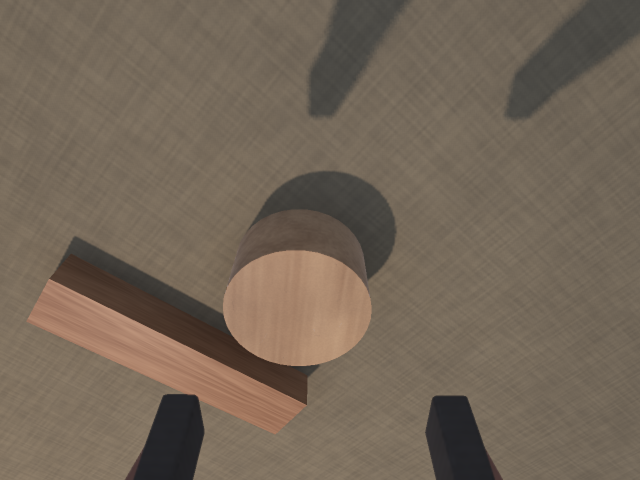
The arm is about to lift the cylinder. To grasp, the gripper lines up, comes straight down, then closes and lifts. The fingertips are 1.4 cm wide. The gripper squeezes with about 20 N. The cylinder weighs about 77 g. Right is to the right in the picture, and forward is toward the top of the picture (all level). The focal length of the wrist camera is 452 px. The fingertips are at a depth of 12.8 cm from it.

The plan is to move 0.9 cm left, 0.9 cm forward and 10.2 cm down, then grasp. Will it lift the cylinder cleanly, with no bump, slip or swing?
No.
